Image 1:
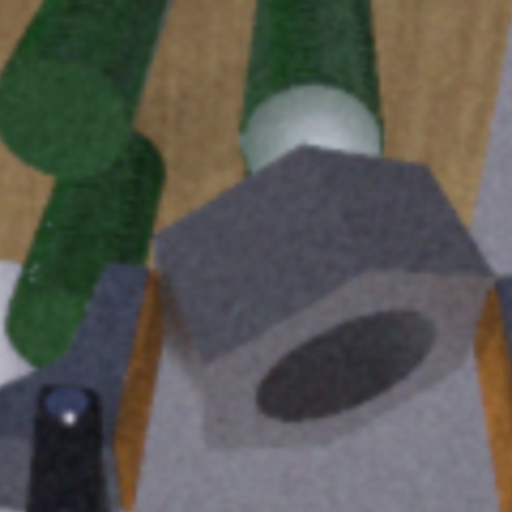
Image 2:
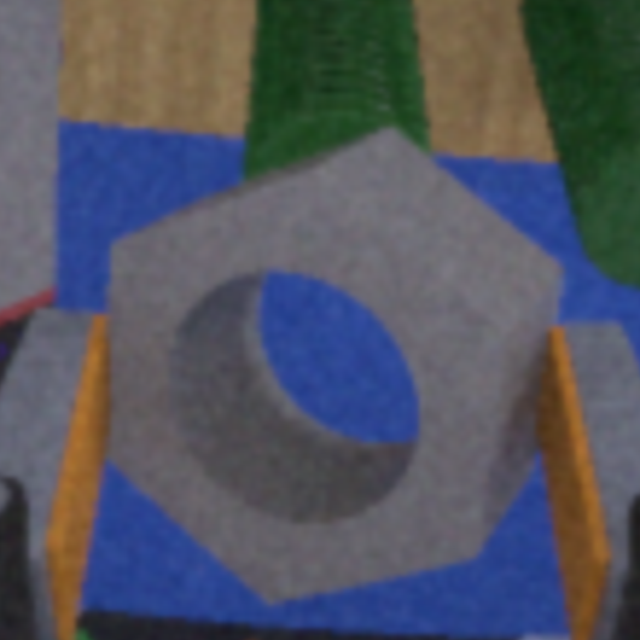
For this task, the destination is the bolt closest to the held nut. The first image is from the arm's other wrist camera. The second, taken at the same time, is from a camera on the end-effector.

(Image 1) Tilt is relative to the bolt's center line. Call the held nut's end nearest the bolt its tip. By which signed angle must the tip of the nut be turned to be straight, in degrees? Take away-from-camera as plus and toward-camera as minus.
+18°
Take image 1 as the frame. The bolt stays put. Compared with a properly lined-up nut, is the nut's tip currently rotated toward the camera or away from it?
The tip is rotated 18° toward the camera.
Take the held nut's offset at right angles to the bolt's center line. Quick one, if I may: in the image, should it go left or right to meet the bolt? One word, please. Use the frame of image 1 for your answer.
right
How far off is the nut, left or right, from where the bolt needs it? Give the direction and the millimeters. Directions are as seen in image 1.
2.9 mm left
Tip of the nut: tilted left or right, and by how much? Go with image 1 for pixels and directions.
Left by 23°
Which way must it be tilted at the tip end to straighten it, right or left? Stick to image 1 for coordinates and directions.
right
